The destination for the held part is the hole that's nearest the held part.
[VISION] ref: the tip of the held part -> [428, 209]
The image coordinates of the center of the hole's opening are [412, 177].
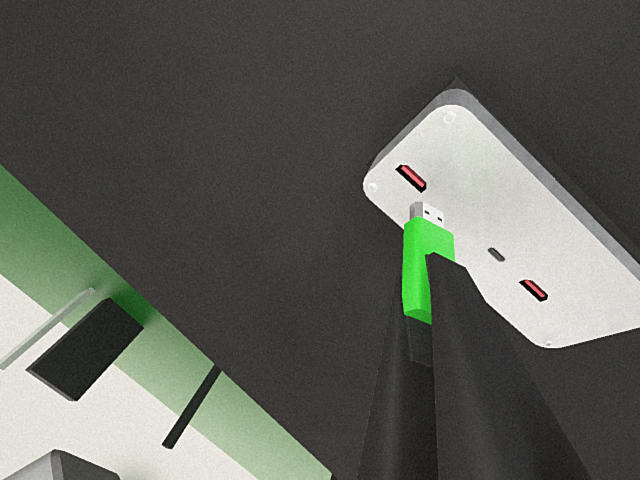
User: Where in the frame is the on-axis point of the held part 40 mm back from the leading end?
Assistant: [430, 312]
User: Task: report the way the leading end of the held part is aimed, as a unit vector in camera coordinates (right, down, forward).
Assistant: [0.16, -0.83, 0.53]
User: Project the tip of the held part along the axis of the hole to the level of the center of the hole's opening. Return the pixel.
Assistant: [431, 194]
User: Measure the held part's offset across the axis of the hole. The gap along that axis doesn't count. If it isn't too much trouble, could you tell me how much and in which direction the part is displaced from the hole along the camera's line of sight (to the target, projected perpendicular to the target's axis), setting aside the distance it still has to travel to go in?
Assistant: 5.4 mm away from the camera
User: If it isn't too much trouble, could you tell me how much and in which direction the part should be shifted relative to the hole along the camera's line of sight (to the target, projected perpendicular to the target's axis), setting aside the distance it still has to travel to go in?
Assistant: 5.4 mm toward the camera
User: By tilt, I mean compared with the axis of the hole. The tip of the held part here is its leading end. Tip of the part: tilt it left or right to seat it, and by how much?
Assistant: Right by 11°
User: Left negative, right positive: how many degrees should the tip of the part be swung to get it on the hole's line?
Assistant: 11°
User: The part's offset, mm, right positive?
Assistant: 8.8 mm
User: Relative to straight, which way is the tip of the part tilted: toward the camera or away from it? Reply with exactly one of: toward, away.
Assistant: toward
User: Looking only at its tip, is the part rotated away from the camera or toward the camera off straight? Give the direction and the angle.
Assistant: Toward the camera, 17°
